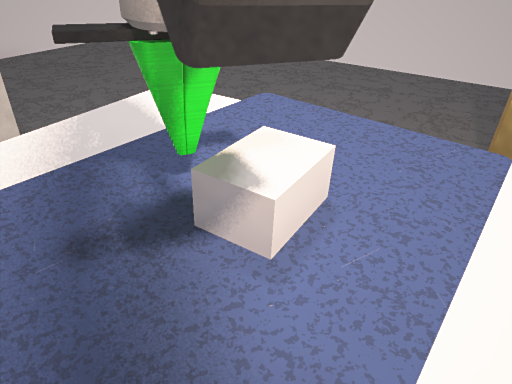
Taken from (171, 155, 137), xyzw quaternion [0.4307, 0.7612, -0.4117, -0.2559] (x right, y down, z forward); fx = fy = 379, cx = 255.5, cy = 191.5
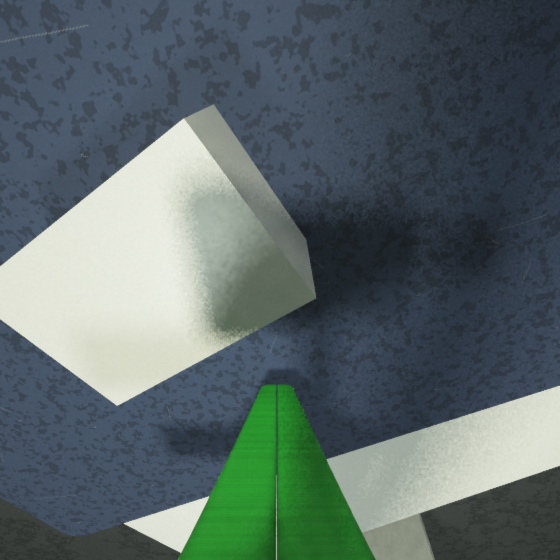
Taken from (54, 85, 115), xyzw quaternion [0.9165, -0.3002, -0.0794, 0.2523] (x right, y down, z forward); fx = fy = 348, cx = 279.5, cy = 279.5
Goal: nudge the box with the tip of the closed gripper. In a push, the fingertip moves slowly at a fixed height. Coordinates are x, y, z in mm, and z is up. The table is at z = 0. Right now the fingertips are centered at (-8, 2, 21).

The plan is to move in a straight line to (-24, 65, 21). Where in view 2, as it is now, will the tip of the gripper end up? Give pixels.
(120, 297)

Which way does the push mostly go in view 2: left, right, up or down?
left

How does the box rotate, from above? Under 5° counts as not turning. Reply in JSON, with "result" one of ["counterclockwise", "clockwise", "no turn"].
{"result": "clockwise"}
